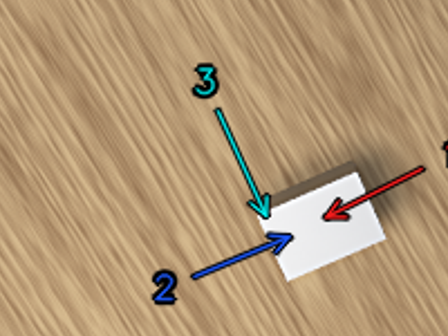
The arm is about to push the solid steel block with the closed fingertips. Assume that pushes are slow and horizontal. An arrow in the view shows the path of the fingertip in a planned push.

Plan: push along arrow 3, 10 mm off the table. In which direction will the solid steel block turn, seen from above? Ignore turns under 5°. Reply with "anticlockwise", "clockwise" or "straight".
anticlockwise
